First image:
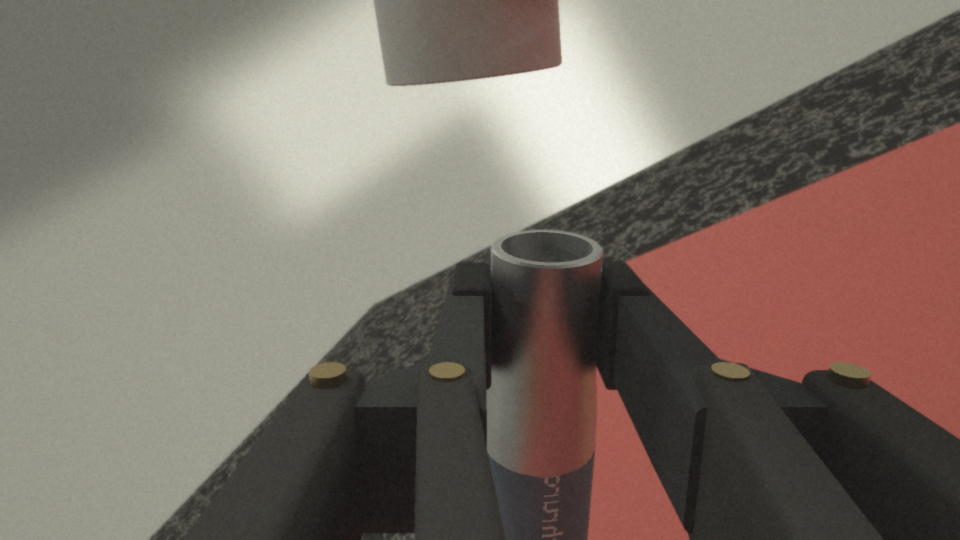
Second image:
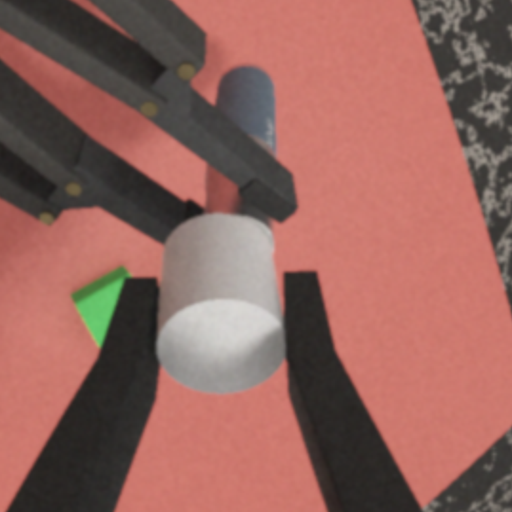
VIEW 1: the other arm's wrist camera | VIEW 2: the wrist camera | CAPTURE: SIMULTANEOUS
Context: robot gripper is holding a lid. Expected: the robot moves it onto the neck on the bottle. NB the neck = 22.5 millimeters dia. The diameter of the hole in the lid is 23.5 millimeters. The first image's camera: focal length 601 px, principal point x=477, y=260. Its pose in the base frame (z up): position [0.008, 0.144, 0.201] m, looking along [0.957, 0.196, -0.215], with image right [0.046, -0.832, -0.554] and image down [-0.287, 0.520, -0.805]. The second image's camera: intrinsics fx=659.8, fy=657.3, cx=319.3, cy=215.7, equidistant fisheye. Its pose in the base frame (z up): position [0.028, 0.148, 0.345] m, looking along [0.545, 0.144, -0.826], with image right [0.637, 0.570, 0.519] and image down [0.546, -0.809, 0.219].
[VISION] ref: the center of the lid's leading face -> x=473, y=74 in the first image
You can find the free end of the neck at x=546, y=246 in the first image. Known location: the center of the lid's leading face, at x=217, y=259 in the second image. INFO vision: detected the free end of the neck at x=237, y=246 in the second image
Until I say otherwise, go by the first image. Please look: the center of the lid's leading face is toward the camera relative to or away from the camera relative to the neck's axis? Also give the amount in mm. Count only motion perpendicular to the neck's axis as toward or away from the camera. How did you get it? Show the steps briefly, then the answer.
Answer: The first image: leading end at x=473, y=74, neck at x=546, y=246
The second image: leading end at x=217, y=259, neck at x=237, y=246
Let g be the gap along the axis, d the offset away from the first image's camera, and s the offset to the right in the first image
s ≈ -13.3 mm
In the first image it looks 25.8 mm out along the axis: 0.94 g + 0.33 d + 0.02 s = 25.8
In the second image it looks -4.7 mm across the axis (right is positive): 0.71 d - 0.7 s = -4.7
Solving: g = 34.7 mm, d = -19.7 mm
So: Toward, 19.7 mm
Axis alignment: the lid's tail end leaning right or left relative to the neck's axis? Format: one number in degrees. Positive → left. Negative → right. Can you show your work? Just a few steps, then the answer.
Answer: Leading end at x=473, y=74
10 mm back along its center line: x=466, y=3
If it were straight, that would be at x=473, y=3
The difference has a component of 7.5 px left
At about 6.78 px/mm, that's 7.5 / 6.78 = 1.1 mm
Its tail end leans asin(1.1 / 10) = 6° that way, so its leading end points right
So: 6
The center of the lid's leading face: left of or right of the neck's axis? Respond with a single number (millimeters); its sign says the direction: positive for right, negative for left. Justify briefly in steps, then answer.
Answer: Leading end at x=473, y=74, neck at x=546, y=246
Gap along the axis ≈ 34.4 mm
Pushed straight on, it lands at x=474, y=281
Its miss has a component of 71.0 px left
Scale that way ≈ 5.34 px/mm
Offset = 71.0 / 5.34 = 13.3 mm
So: -13.3
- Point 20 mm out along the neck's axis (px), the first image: x=550, y=147
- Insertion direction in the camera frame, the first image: [0.00, 0.94, 0.35]
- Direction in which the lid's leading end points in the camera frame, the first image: [0.11, 0.93, 0.34]
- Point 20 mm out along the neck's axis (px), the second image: x=235, y=290
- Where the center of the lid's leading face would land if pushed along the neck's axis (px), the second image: x=224, y=181
